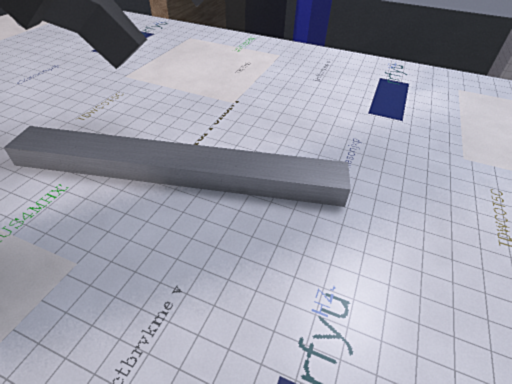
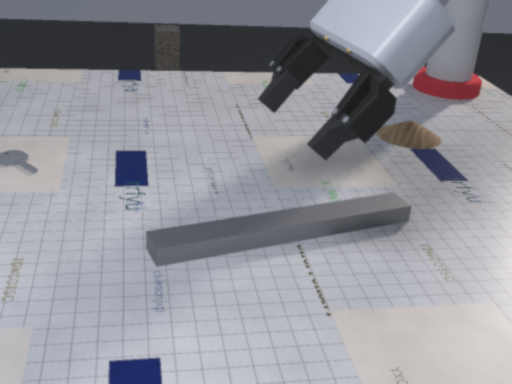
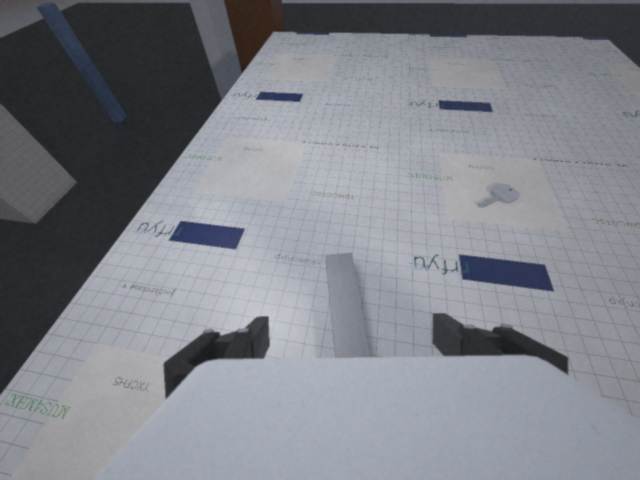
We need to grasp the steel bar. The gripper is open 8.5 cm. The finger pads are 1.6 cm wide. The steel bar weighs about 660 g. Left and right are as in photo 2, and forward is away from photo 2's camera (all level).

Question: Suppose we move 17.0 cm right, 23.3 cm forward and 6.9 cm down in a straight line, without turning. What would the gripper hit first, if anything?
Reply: Nothing
